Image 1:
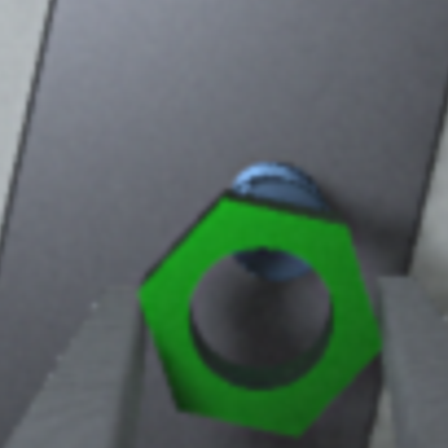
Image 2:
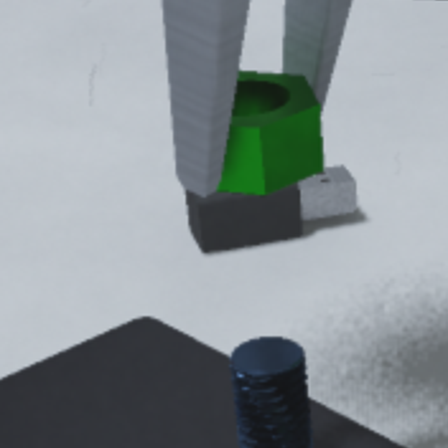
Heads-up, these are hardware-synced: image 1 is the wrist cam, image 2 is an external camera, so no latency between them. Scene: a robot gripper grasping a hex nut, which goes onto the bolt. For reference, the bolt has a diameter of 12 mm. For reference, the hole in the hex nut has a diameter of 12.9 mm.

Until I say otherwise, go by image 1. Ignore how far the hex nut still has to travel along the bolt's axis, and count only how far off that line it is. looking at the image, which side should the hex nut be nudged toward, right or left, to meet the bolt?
right
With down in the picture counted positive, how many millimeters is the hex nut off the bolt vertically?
2.2 mm
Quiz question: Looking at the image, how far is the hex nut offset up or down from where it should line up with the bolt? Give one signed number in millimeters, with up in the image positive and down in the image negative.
-2.2 mm
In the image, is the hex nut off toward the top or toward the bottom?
Bottom
